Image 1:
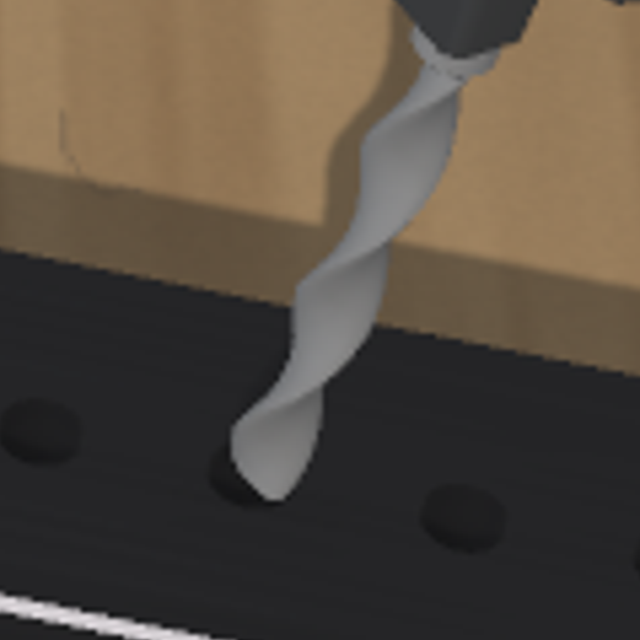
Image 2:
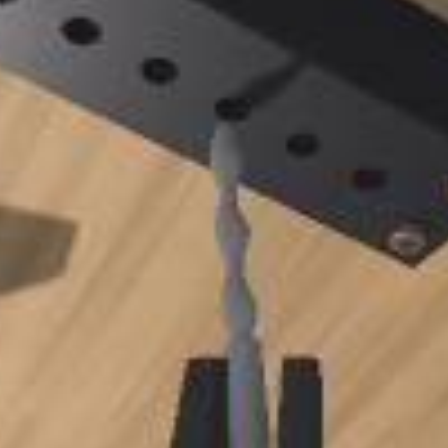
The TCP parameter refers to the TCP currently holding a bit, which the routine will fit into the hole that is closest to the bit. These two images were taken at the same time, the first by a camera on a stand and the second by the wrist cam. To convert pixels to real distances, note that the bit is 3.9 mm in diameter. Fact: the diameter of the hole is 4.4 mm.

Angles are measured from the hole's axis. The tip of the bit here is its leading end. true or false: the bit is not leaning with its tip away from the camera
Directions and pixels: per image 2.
true
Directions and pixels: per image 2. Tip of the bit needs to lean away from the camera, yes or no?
Yes
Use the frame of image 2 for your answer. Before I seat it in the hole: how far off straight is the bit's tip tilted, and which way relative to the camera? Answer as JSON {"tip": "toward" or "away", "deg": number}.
{"tip": "toward", "deg": 2}
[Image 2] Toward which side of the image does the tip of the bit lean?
Left
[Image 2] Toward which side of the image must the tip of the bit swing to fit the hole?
Right
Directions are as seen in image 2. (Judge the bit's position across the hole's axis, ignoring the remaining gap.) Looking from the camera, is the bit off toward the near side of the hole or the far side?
Far side
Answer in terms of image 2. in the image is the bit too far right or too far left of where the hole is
too far left
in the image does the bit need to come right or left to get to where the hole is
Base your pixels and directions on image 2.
right
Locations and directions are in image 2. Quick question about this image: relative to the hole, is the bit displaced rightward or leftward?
It's displaced leftward.
